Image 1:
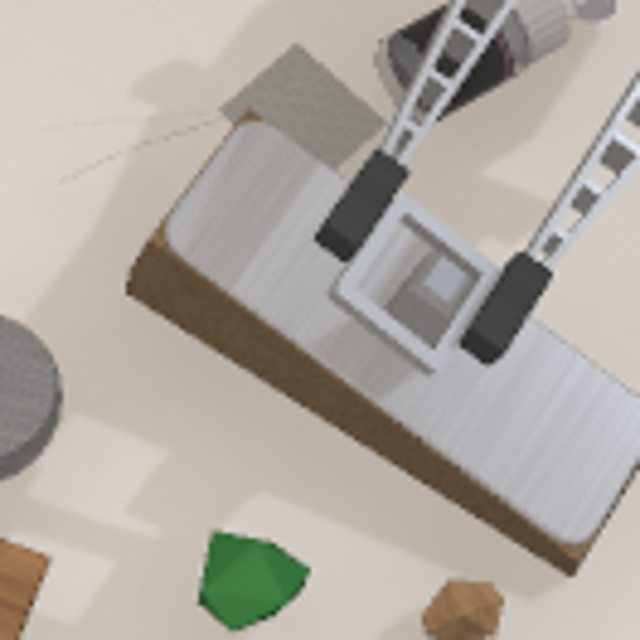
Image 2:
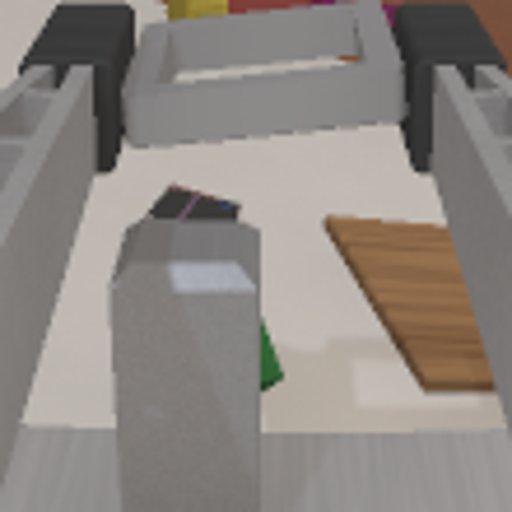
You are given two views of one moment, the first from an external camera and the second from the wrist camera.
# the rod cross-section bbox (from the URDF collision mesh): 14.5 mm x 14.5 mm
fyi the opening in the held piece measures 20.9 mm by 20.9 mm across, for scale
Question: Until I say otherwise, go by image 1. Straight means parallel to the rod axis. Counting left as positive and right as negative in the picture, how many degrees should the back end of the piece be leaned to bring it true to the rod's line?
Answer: 5.2°
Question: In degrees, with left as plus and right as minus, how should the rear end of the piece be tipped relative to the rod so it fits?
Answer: +5.2°
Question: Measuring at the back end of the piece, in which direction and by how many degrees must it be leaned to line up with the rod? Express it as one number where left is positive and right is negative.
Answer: +5.2°
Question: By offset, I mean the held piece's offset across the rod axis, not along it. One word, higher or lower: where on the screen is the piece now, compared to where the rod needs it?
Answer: lower
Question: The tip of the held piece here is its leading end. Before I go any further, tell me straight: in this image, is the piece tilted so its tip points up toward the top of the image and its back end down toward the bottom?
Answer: Yes
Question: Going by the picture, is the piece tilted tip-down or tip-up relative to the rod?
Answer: tip-up
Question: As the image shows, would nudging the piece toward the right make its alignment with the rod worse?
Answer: No
